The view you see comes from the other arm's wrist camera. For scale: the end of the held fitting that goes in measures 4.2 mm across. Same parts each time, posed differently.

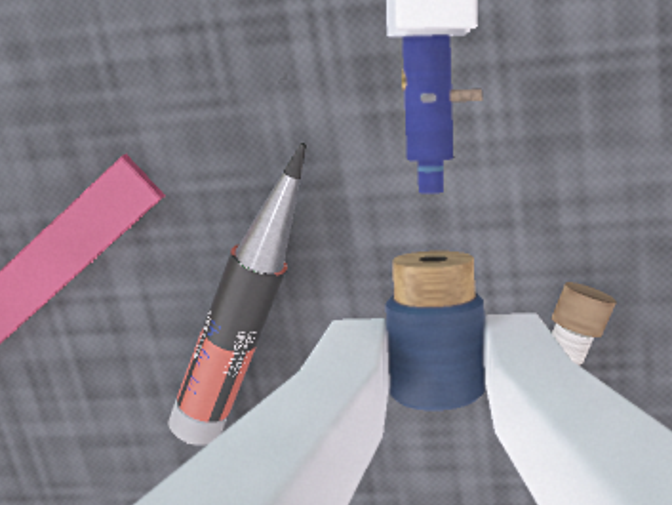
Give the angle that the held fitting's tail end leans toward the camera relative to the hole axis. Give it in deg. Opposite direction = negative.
0
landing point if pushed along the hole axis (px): (433, 259)

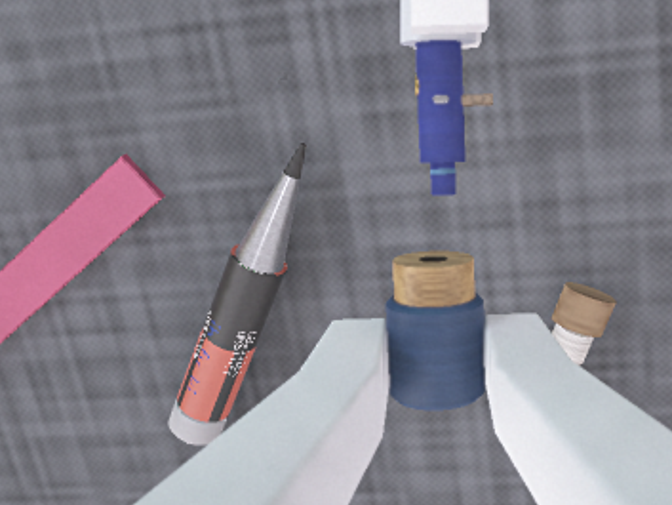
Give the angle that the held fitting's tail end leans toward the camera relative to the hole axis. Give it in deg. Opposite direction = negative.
-5
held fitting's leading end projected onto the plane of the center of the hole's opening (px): (445, 255)
